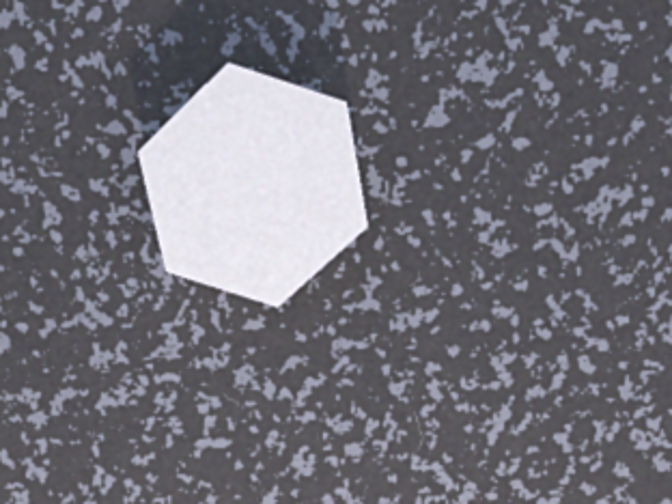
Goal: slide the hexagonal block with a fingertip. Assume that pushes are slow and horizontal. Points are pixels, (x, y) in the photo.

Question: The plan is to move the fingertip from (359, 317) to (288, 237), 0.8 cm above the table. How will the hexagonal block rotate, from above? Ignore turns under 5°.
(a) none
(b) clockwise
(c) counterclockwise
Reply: a
